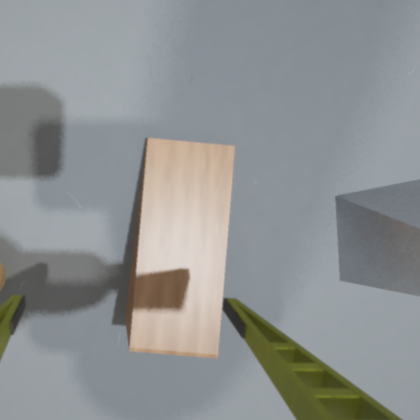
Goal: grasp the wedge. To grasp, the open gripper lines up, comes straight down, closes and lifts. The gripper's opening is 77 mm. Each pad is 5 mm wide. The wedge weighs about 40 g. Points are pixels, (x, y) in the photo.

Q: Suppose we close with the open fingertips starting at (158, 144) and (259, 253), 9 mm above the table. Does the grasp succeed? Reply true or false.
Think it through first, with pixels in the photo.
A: Way in: clear.
The fingers overlap it by 3 mm from their tips.
They meet a corner or a slope.
That's too steep for friction to hold.
Answer: false
